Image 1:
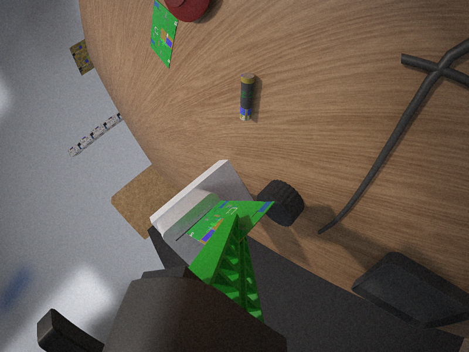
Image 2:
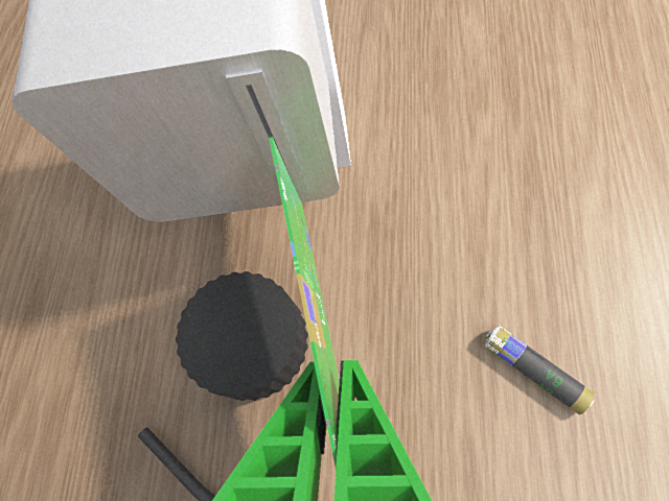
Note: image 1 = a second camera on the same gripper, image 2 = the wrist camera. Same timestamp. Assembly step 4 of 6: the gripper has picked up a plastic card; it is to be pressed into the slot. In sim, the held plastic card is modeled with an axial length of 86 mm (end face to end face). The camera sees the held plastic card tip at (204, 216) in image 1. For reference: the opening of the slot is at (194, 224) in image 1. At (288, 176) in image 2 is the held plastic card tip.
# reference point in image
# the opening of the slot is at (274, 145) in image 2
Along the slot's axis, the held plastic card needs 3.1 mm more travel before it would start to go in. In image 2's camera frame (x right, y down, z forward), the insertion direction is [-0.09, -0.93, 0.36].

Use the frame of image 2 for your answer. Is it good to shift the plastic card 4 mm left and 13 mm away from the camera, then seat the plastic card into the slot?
Not yet. That move goes the wrong way. Swing the plastic card's rear end 7° left and 5° towards the camera, pivoting on its tip. Shift the plastic card 4 mm left and 13 mm towards the camera. Then slide it straight in.
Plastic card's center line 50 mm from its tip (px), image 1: (227, 221)
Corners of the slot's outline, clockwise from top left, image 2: (246, 87), (252, 86), (294, 186), (290, 187)
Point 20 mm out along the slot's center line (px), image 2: (277, 206)
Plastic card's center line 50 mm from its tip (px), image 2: (320, 331)
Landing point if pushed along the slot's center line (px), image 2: (287, 168)
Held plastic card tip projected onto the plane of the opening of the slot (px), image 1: (203, 215)
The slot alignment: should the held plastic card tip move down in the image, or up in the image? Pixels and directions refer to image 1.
Down
